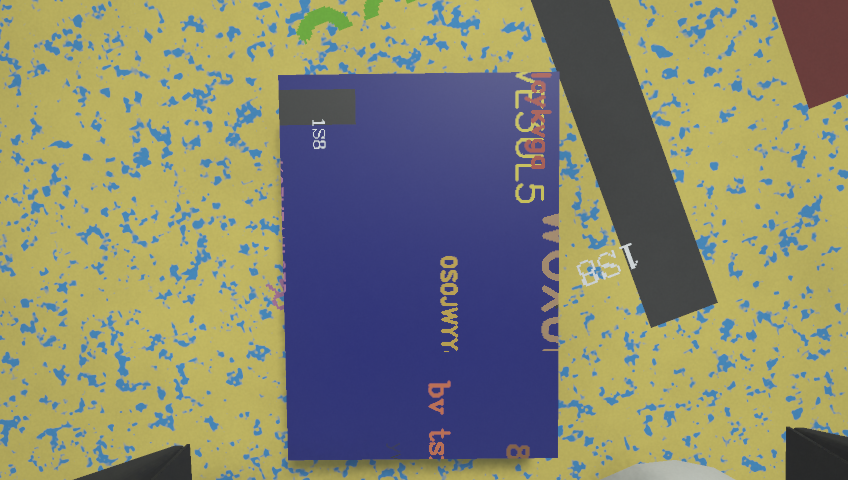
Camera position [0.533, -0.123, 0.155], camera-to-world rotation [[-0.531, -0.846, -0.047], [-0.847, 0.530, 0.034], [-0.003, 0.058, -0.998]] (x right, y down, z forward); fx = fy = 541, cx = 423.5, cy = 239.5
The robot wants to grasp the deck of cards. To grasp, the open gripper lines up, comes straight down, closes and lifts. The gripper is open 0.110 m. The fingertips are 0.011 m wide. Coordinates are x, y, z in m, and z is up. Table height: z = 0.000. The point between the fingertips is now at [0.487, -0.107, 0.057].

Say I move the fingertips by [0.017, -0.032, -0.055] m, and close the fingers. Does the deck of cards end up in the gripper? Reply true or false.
false
